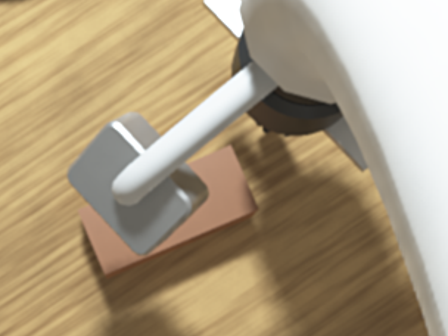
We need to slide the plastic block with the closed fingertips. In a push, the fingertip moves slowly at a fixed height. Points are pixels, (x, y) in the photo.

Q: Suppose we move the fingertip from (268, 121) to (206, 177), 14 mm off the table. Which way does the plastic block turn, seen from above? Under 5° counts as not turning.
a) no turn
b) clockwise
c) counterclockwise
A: a
